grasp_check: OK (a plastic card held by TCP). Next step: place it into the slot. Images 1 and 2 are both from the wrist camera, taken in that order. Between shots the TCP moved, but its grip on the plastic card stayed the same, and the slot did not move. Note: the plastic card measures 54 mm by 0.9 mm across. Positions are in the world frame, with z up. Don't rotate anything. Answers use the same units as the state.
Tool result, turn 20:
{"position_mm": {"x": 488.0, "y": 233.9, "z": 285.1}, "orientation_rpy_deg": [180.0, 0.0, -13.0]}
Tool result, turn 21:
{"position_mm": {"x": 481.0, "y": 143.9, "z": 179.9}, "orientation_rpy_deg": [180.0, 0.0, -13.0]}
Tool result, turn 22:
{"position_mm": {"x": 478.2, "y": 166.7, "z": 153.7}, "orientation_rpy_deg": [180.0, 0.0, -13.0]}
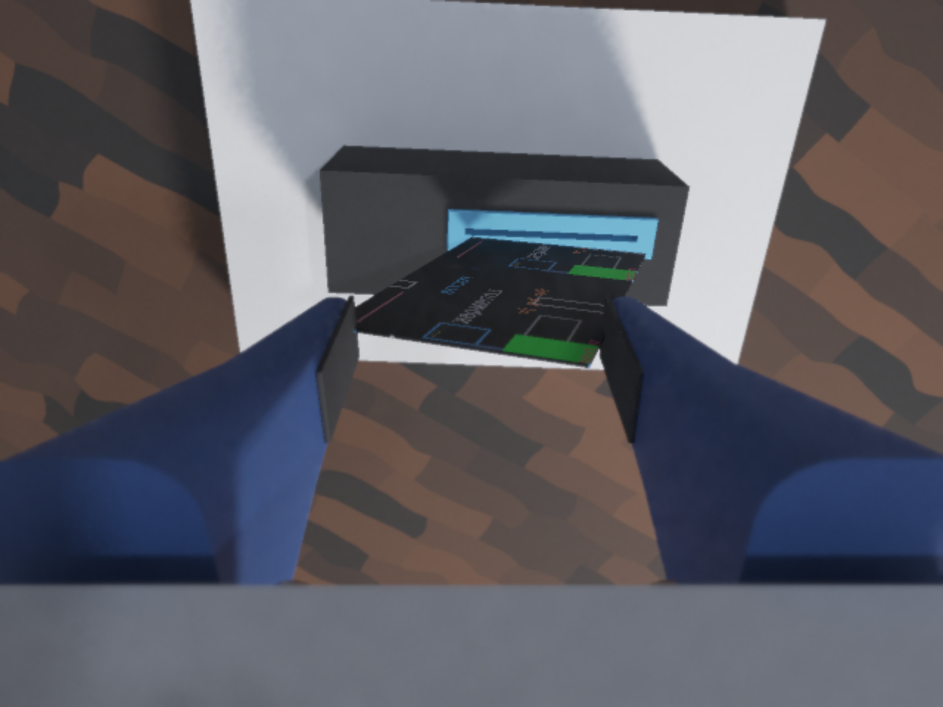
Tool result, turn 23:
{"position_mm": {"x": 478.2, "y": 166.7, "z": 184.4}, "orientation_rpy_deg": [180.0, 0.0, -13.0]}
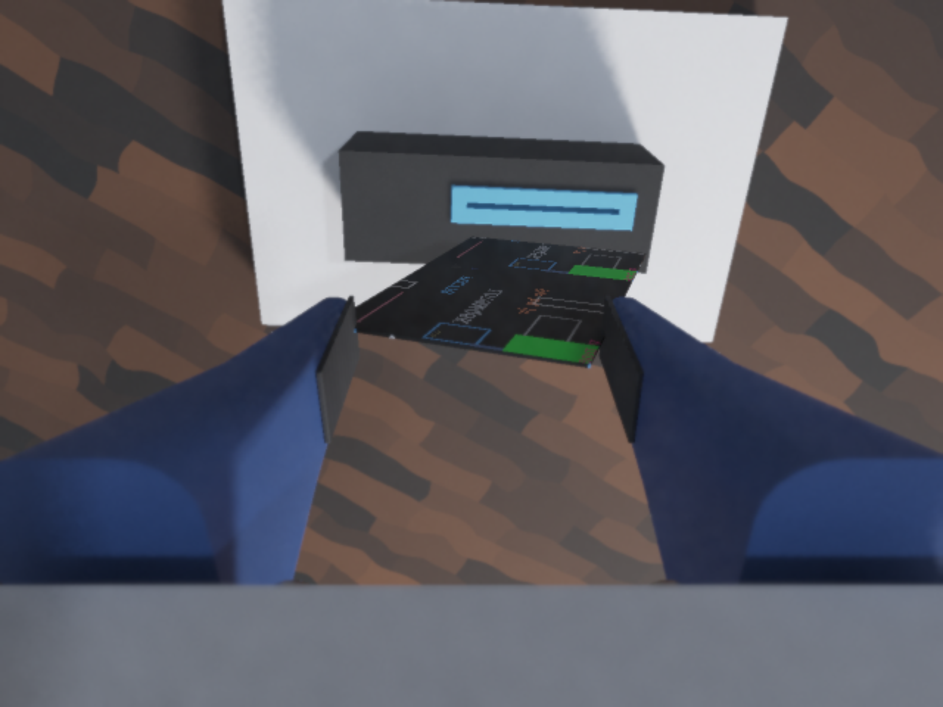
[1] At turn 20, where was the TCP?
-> {"x": 488.0, "y": 233.9, "z": 285.1}
